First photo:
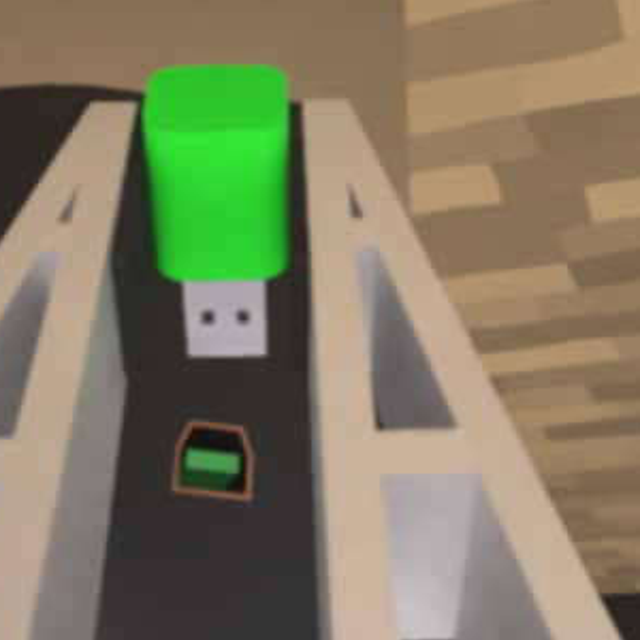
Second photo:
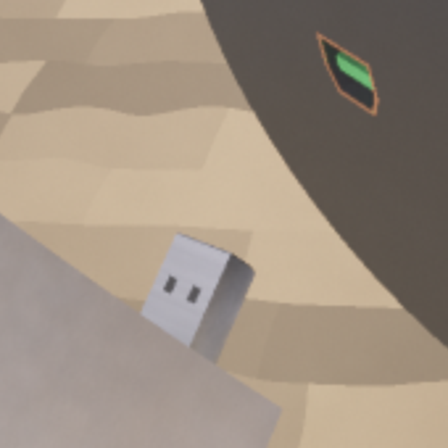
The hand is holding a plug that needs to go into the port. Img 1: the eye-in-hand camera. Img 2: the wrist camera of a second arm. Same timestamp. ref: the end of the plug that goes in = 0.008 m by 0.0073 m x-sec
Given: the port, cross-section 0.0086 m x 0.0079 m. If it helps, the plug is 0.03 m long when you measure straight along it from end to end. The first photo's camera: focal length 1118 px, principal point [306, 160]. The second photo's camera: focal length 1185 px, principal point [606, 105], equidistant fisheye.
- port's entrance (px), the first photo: [214, 459]
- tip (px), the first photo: [228, 333]
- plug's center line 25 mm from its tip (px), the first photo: [218, 138]
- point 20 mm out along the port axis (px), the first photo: [254, 402]
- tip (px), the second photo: [221, 253]
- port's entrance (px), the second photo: [350, 76]
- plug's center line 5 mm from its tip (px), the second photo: [202, 294]
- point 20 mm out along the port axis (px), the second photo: [217, 176]
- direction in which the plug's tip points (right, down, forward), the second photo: [0.35, -0.87, 0.34]
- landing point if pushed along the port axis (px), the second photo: [383, 125]
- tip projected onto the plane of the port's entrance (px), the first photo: [182, 412]
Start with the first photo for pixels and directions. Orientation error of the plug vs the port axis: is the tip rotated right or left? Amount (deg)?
right, 15.2°
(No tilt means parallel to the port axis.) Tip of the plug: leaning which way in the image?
Right
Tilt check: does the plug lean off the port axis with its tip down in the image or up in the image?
down
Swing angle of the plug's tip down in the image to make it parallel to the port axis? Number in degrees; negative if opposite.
-22.0
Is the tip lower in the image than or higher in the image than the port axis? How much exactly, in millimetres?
higher, 5.5 mm
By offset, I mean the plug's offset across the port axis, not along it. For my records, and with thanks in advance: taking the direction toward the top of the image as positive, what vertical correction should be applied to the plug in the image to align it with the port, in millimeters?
-5.5 mm
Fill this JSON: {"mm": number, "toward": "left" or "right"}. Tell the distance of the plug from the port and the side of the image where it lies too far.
{"mm": 4.3, "toward": "left"}
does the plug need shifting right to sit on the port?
yes
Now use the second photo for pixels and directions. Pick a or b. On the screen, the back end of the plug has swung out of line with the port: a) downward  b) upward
a
